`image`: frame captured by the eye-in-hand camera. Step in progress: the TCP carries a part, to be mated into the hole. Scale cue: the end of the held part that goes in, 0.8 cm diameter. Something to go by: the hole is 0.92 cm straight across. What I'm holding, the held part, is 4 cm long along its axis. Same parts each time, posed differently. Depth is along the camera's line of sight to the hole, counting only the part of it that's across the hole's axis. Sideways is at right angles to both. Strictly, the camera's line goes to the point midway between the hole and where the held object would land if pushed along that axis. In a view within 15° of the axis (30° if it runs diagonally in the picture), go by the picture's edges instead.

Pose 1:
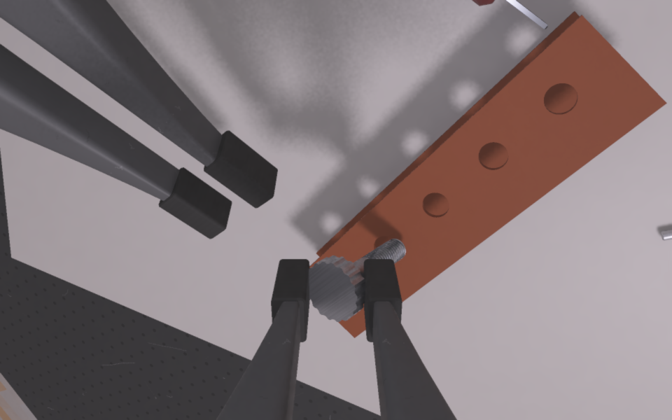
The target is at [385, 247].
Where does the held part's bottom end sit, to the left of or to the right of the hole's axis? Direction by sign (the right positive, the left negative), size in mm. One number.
+4
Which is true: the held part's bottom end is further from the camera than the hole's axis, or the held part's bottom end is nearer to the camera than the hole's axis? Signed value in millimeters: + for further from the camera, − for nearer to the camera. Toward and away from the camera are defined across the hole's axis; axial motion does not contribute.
-4
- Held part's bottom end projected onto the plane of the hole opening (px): [398, 244]
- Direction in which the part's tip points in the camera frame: [0.58, -0.27, 0.77]

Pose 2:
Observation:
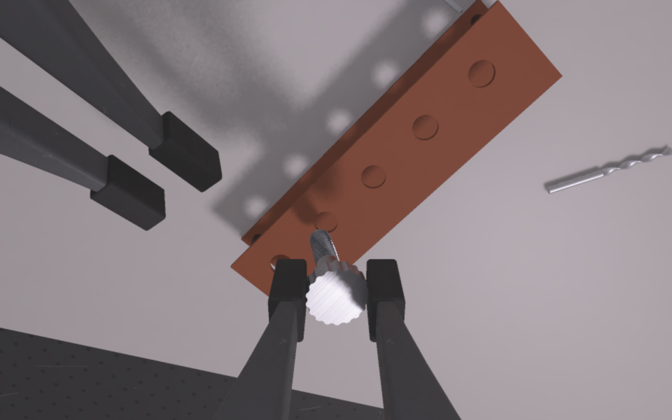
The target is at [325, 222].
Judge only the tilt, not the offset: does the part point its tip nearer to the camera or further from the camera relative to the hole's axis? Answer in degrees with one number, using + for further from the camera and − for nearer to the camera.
+1
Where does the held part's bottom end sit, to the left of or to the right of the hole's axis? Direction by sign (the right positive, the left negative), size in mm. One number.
-2
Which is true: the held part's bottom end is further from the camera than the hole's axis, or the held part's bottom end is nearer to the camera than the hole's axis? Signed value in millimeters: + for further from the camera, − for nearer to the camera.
+2
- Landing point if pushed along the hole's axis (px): [320, 227]
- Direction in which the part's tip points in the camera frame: [-0.16, -0.39, 0.91]

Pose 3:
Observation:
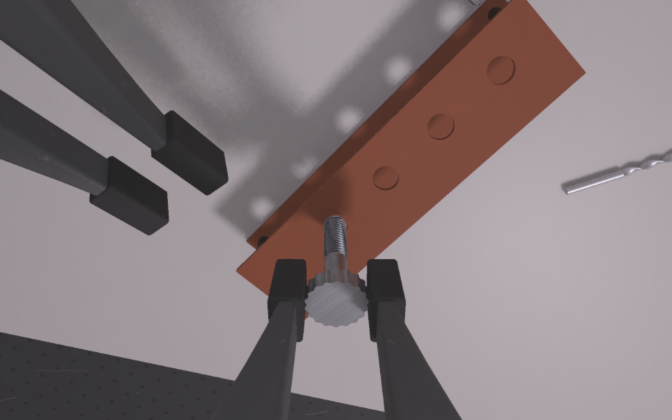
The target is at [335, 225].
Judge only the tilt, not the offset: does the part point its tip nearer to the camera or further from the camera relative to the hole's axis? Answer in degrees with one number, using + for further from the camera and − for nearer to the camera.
-11
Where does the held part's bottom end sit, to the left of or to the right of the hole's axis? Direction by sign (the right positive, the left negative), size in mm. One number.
0
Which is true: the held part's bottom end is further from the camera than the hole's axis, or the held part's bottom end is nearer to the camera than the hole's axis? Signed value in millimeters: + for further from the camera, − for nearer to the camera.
-2
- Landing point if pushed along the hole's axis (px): [334, 221]
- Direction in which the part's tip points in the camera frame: [-0.02, -0.58, 0.81]

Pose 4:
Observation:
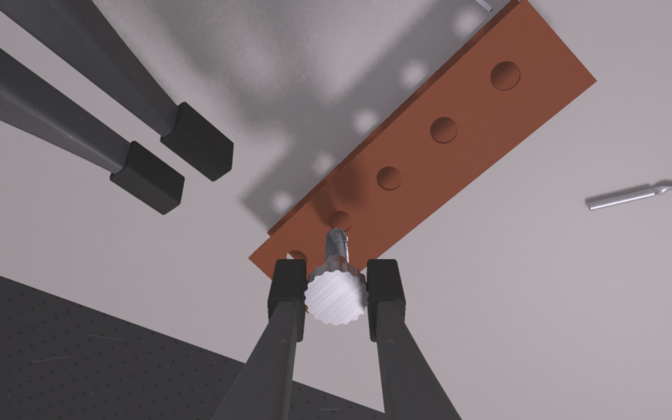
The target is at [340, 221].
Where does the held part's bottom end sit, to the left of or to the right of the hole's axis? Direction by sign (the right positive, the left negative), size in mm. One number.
+1
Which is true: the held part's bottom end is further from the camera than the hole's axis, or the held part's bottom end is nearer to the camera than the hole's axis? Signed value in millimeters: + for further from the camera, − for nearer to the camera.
+3
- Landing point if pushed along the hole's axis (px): [340, 228]
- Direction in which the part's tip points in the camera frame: [0.00, -0.41, 0.91]

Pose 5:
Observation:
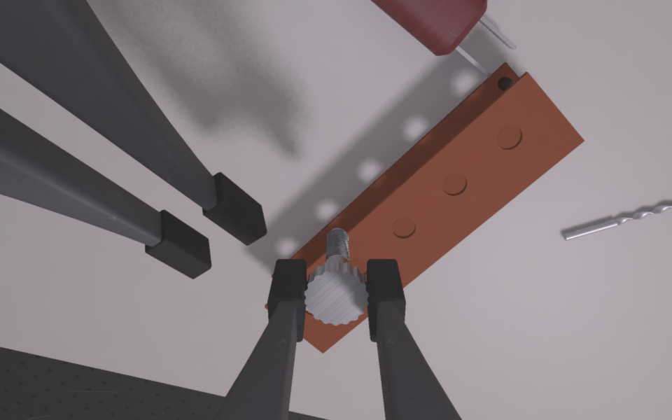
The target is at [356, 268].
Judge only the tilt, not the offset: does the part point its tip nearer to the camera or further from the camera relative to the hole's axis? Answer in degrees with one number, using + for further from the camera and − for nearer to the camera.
0
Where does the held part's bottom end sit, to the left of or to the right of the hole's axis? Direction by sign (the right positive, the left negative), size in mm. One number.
-7
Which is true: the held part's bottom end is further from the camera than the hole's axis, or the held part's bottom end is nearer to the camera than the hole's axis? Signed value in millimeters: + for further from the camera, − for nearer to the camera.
-20
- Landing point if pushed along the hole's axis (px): [337, 223]
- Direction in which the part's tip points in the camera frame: [0.01, -0.41, 0.91]

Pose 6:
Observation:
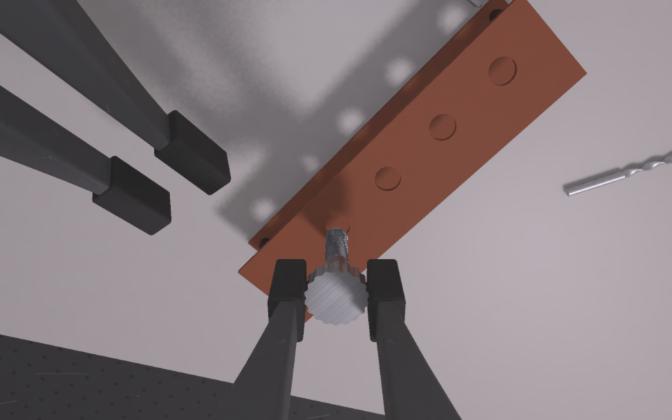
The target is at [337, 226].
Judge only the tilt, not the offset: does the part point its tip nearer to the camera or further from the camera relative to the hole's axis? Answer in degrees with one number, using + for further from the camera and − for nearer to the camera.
-1
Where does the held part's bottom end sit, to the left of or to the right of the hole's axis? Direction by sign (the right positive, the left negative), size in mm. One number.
0
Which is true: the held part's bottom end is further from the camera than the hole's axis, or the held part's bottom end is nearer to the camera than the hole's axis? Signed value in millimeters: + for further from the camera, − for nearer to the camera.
+4
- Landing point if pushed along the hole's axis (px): [336, 235]
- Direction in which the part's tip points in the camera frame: [0.00, -0.42, 0.91]

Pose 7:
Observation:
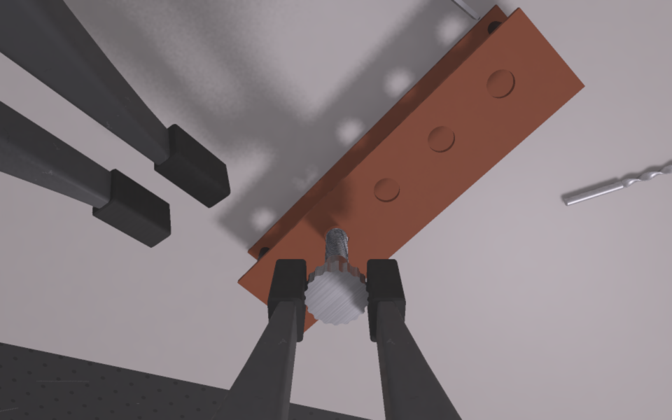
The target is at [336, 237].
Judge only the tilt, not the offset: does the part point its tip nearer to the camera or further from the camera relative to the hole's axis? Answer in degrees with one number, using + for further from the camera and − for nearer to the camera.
0
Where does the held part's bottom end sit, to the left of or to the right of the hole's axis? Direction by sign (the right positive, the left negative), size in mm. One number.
0
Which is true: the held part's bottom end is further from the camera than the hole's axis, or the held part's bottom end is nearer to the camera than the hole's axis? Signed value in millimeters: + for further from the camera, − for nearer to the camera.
0
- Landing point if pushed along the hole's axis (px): [336, 237]
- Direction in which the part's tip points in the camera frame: [0.00, -0.41, 0.91]

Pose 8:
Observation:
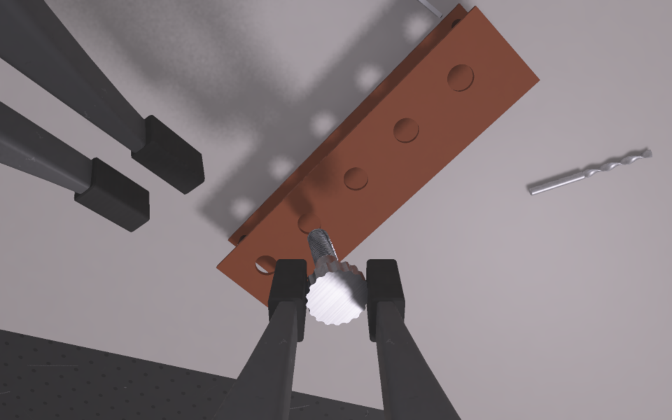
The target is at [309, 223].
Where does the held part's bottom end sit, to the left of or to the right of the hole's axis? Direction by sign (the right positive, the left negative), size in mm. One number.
+4
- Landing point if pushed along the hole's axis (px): [318, 224]
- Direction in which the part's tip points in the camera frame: [-0.18, -0.40, 0.90]
